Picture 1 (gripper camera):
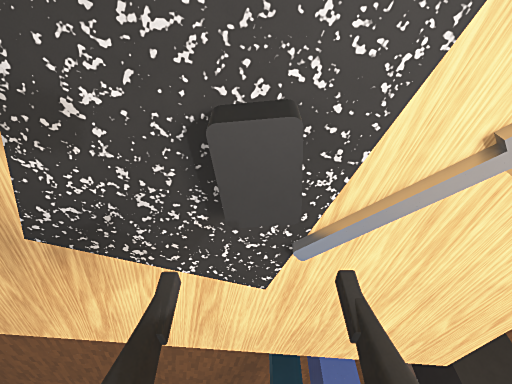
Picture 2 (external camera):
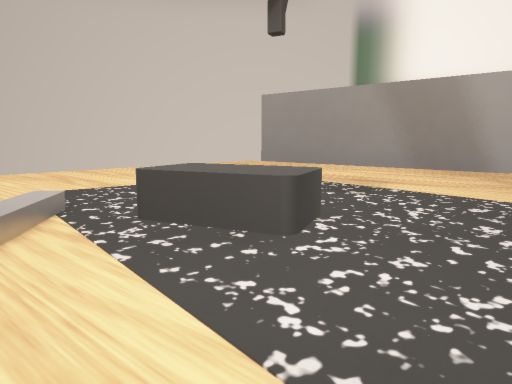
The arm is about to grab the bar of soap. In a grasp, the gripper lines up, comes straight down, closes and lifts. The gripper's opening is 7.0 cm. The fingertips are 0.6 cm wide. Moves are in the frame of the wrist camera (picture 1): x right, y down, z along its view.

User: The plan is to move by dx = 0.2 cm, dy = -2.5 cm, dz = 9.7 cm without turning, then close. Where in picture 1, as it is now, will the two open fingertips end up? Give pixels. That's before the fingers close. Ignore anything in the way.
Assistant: [215, 208] and [302, 207]

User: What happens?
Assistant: It's held firmly, and lifts cleanly.

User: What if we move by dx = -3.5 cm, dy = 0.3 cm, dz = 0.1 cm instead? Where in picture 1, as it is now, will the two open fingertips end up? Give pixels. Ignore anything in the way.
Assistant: [104, 283] and [258, 281]
